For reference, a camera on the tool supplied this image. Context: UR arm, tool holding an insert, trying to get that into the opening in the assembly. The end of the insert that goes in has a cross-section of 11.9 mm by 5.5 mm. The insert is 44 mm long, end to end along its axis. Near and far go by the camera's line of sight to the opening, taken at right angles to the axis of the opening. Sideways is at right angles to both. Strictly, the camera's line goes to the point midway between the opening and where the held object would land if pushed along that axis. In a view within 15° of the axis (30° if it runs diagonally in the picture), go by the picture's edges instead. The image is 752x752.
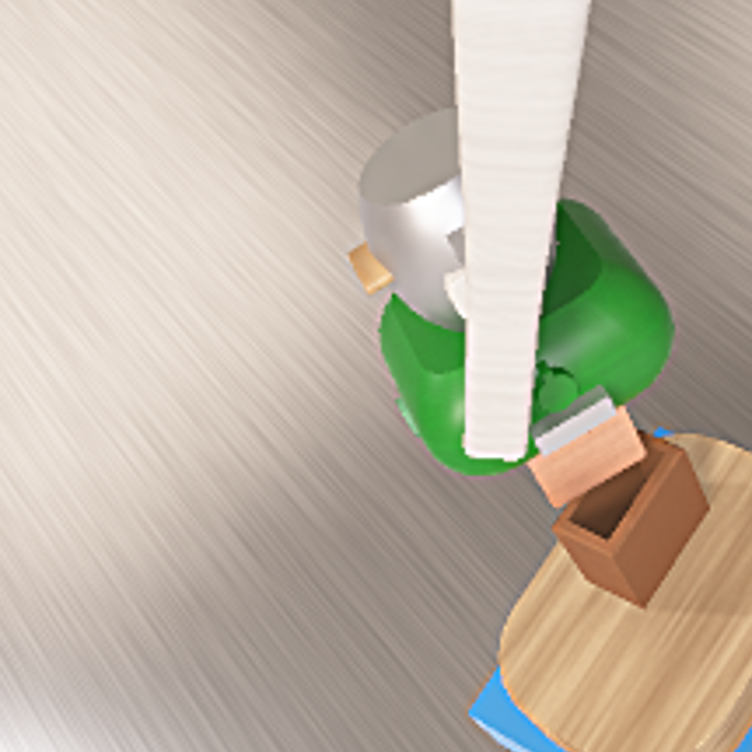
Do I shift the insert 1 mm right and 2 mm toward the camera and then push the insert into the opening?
No. Tilt the insert's upper end 13° toward the camera, pivoting on its tip. Roll it 30° counterclockwise, as seen from its upper end. Then make that move, and push it straight in.
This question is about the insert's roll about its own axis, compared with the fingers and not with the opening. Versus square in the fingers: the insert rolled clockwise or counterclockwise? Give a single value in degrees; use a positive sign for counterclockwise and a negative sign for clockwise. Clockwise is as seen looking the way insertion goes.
25
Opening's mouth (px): [616, 487]
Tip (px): [592, 469]
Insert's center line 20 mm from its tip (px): [524, 343]
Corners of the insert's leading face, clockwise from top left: [542, 481], [627, 430], [645, 456], [557, 508]
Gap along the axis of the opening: 2 mm
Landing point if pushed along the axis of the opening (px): [598, 478]
